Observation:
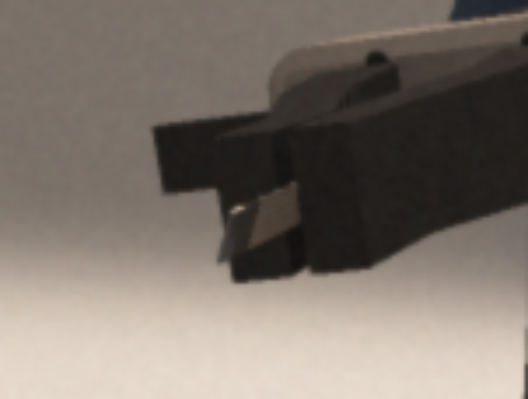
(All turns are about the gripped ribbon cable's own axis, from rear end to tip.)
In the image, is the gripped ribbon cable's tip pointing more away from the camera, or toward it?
toward
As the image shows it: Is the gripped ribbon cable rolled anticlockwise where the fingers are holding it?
no
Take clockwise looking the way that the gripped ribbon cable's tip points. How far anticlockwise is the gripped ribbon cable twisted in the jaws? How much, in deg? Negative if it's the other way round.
25.0
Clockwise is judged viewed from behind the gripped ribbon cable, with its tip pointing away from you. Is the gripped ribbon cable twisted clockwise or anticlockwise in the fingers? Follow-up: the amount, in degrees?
25.0° anticlockwise
